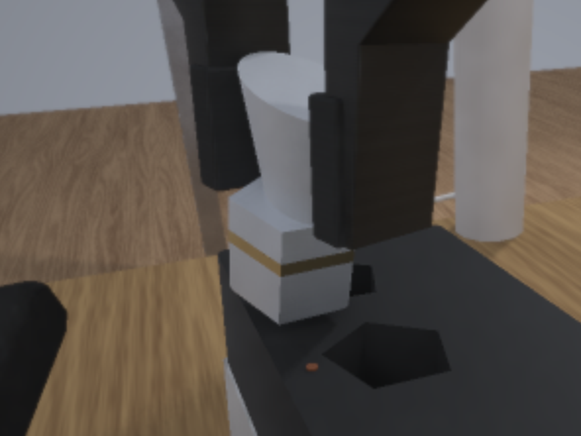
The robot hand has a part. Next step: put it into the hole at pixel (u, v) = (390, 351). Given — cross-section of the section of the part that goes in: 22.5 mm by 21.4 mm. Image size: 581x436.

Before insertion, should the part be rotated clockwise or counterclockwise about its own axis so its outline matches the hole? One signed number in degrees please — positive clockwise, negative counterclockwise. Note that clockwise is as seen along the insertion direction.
7

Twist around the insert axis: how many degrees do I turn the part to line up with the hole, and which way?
7°, clockwise

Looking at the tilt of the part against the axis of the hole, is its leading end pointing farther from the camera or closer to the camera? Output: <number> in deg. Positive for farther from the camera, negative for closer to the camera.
12

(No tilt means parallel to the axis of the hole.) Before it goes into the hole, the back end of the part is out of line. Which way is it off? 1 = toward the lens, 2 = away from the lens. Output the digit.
1

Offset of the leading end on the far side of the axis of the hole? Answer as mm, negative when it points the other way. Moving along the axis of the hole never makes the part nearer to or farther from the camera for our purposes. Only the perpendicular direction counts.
18.4

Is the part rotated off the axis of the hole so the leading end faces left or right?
left

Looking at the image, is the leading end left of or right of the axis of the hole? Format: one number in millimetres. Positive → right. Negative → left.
-17.6

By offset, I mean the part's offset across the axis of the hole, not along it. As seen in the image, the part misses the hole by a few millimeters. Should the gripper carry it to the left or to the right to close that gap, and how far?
To the right, 17.6 mm
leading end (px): [293, 288]
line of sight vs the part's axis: 53°
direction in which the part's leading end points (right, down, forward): [-0.17, 0.81, 0.57]
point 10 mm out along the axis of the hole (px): [391, 300]
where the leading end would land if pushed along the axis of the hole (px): [294, 306]
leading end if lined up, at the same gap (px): [390, 332]
